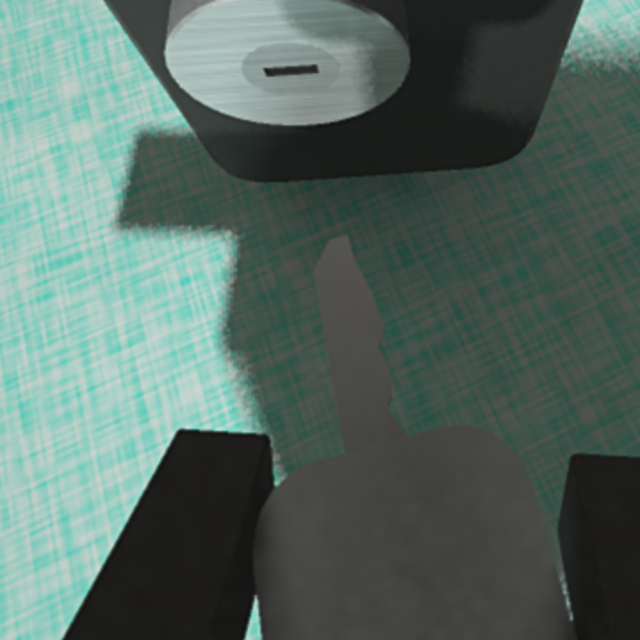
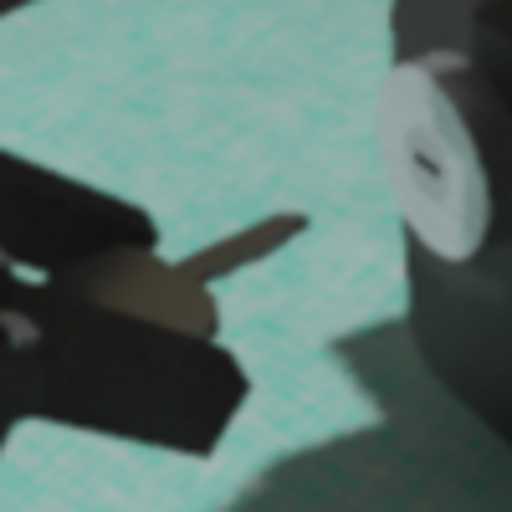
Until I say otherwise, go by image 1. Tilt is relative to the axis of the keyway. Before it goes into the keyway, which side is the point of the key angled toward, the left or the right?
It's angled toward the left.
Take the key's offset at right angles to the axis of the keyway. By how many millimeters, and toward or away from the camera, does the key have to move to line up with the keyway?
3 mm away from the camera.
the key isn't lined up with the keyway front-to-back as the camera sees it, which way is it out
forward, toward the camera
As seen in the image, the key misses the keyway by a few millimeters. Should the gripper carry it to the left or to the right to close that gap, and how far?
To the left, 6 mm
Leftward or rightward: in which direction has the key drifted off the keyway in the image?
Rightward
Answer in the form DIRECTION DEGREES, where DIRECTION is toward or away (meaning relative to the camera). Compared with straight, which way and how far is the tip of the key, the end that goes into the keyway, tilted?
away 2
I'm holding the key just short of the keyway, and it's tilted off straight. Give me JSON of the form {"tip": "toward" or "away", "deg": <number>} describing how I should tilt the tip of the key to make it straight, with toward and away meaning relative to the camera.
{"tip": "toward", "deg": 2}
